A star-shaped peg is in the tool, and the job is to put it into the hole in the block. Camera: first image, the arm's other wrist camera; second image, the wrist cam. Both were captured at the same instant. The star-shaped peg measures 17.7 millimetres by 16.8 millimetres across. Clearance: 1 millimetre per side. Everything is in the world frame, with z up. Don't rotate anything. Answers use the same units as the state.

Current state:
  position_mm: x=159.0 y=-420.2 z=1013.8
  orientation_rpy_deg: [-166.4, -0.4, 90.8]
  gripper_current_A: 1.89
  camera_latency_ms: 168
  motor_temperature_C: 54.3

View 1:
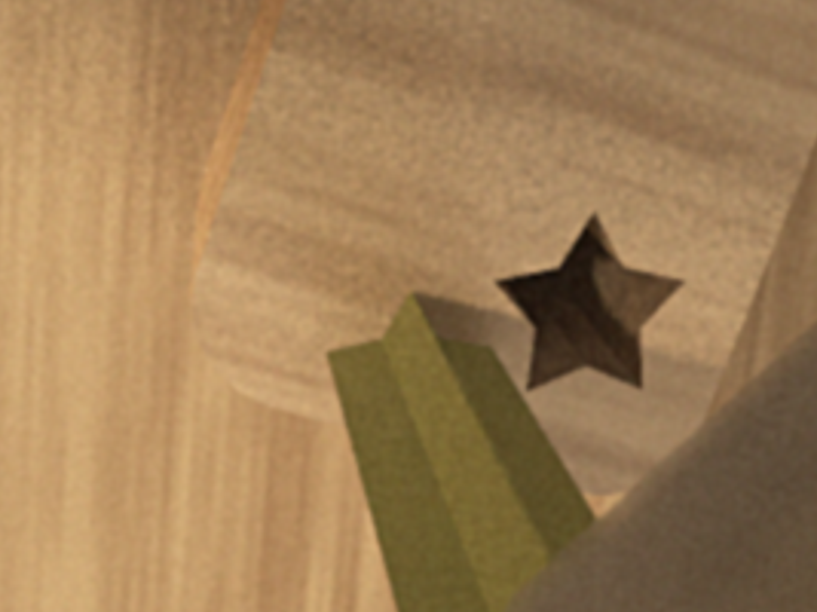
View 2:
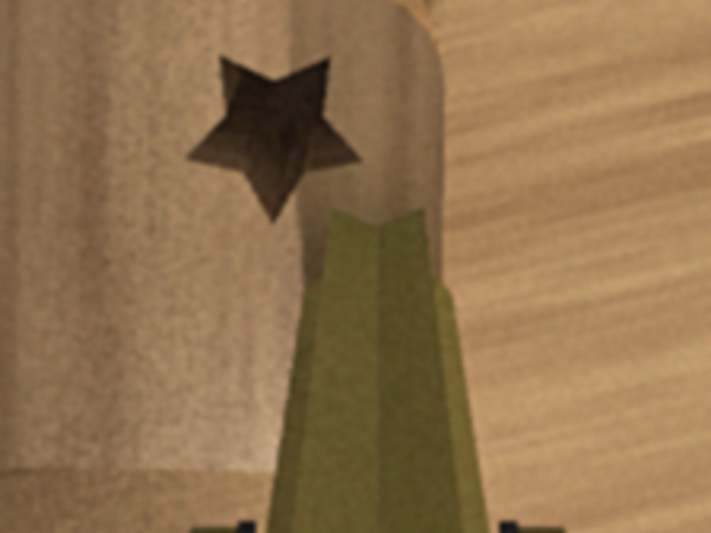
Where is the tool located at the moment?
x=159.0 y=-420.2 z=1013.8

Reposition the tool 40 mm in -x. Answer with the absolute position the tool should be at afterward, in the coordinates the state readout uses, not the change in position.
x=119.0 y=-420.2 z=1013.8
